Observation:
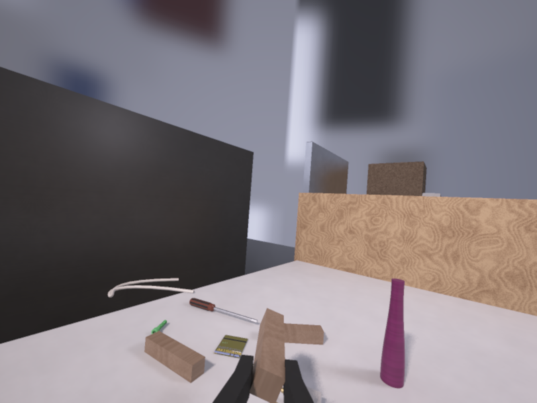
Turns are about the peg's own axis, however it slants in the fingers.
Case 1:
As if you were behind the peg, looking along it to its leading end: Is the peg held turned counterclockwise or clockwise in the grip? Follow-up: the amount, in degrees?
Clockwise, 19°

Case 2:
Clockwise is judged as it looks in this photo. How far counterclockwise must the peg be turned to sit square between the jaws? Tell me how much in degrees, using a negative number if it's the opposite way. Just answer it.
19

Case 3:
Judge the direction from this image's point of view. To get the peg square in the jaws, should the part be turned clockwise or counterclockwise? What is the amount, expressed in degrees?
Counterclockwise, 19°

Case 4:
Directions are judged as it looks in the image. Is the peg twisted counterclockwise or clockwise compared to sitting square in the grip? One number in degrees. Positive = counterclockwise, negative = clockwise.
-19
